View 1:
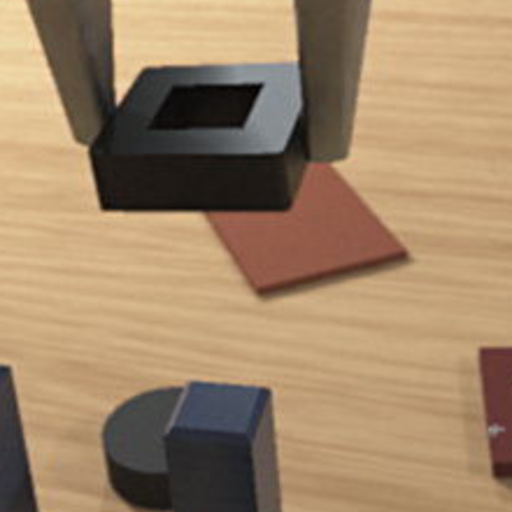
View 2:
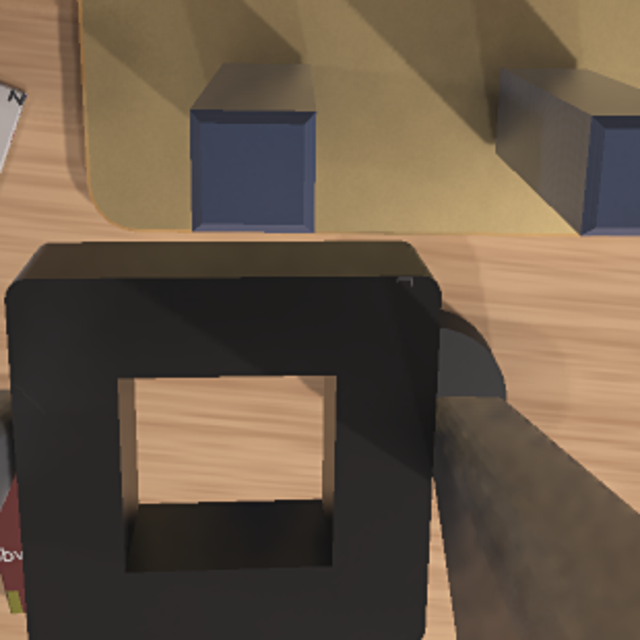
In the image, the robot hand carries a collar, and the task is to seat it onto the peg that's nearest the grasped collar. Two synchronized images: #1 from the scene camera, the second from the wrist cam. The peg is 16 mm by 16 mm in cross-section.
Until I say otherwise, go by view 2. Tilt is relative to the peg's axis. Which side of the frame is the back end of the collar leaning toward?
Right
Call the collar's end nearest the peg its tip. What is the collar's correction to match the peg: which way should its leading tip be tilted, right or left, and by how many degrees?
Right, 3 degrees
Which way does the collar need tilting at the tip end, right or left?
Right
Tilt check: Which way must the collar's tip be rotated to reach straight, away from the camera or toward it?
The tip must be rotated 2° toward the camera.
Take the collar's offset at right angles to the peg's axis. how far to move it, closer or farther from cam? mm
closer, 13 mm
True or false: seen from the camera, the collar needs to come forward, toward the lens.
True
